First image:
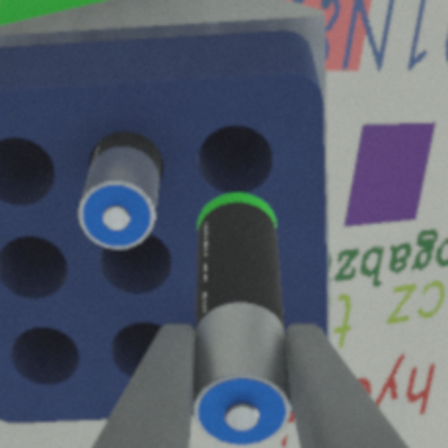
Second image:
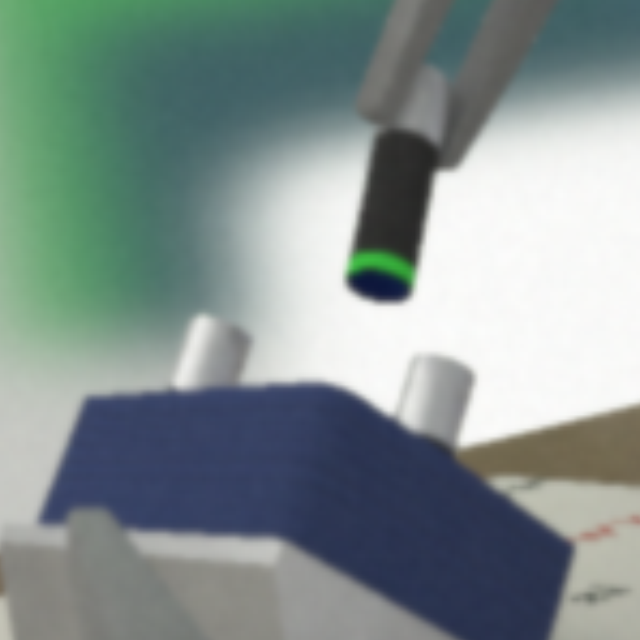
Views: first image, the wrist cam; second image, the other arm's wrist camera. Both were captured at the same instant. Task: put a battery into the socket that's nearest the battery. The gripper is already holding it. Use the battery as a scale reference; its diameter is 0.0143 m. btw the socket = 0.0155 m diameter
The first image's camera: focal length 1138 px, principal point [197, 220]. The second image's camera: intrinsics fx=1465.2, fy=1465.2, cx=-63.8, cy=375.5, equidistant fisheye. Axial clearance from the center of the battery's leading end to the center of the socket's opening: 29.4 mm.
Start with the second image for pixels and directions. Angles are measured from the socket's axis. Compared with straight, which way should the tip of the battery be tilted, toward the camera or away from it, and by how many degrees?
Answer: Away from the camera, 5°
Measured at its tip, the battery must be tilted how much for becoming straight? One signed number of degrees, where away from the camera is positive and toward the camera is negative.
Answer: +5°
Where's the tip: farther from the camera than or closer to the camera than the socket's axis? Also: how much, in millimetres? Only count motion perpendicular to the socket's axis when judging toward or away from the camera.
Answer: 0 mm
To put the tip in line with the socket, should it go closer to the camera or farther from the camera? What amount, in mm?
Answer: 0 mm
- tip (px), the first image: [236, 225]
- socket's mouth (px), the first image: [235, 160]
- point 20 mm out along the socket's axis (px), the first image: [236, 201]
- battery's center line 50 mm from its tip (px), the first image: [241, 412]
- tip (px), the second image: [378, 288]
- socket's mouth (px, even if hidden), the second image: [336, 427]
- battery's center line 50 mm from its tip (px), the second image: [418, 83]
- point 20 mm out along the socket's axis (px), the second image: [366, 331]
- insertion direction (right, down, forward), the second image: [-0.37, 0.89, -0.25]
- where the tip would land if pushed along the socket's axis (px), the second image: [335, 427]
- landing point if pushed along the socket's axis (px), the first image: [235, 162]
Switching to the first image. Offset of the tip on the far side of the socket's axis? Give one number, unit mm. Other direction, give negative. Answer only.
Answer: 0
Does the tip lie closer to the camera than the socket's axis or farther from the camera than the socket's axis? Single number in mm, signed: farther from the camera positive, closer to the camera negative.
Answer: 0
